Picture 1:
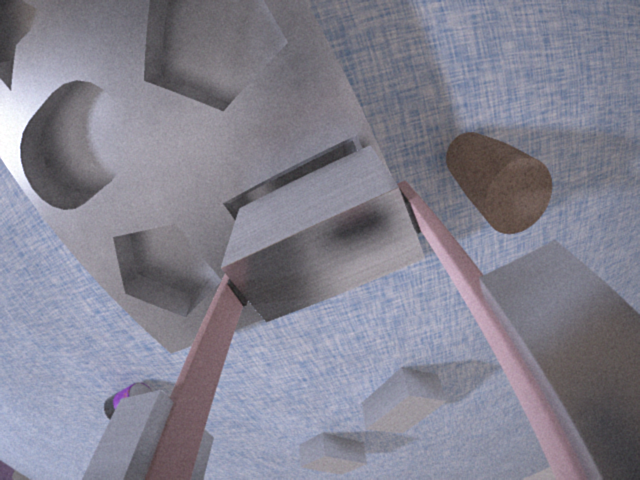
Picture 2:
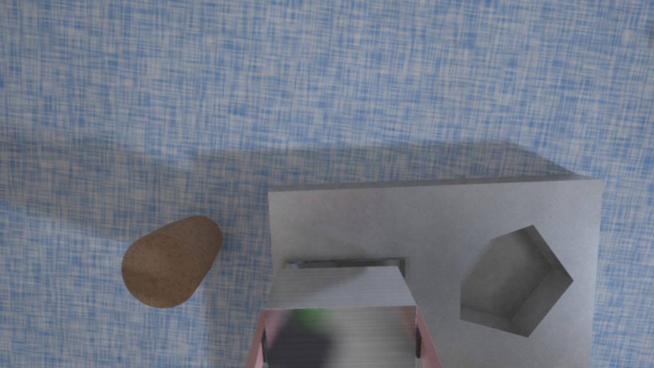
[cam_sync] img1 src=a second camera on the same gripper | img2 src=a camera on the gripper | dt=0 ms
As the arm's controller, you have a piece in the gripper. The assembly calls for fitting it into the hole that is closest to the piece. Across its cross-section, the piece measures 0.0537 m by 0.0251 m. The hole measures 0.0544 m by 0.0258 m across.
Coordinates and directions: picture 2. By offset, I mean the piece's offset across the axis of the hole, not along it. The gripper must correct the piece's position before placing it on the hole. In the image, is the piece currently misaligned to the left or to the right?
To the left
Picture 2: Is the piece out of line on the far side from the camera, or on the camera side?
On the camera side, 1 mm.
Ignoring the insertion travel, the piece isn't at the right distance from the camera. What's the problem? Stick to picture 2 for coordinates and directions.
It's too close to the camera.
